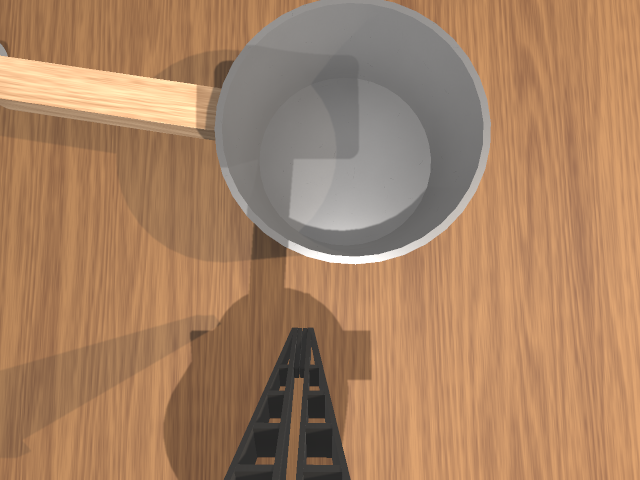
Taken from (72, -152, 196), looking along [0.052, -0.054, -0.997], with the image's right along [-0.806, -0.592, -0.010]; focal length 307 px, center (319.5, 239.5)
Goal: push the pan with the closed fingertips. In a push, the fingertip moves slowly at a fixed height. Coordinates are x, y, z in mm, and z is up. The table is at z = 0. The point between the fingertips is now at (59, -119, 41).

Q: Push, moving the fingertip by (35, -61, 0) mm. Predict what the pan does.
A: It slides along with almost no turn.
